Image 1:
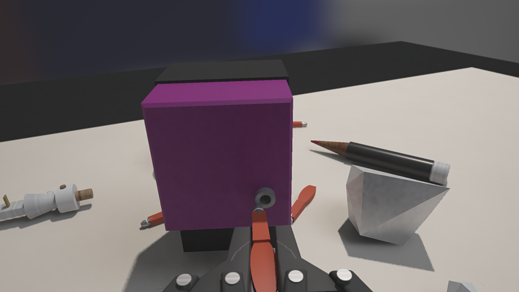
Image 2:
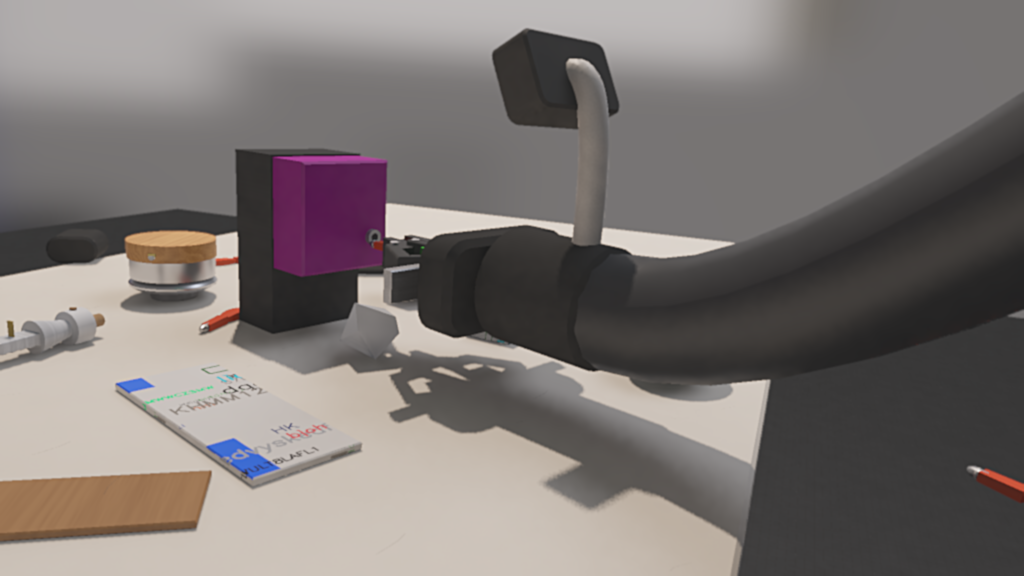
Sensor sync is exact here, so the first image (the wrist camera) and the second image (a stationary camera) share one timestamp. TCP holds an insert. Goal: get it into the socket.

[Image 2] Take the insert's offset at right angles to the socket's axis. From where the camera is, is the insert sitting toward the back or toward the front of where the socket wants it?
front
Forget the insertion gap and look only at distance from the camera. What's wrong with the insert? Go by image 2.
Too close to the camera.
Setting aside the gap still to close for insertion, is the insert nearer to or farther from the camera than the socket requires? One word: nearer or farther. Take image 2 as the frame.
nearer
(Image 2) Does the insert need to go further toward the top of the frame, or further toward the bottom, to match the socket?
Further toward the top
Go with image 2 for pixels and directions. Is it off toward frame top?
No
